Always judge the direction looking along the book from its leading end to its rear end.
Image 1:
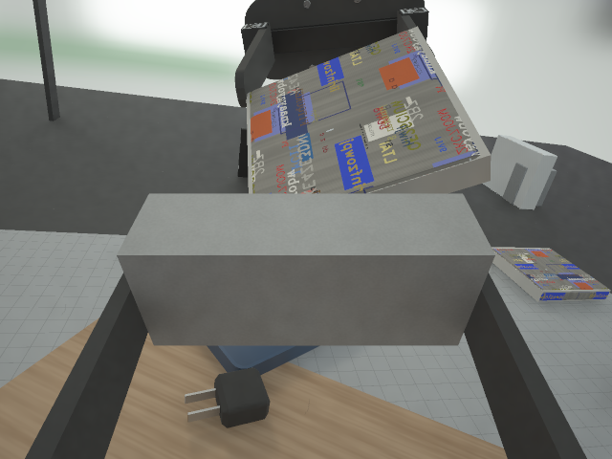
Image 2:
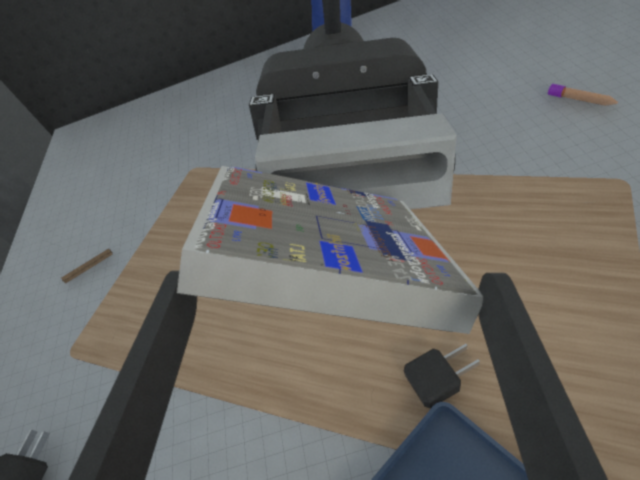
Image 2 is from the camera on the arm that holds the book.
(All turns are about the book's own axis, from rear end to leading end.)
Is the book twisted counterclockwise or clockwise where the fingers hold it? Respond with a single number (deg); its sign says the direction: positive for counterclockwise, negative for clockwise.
14
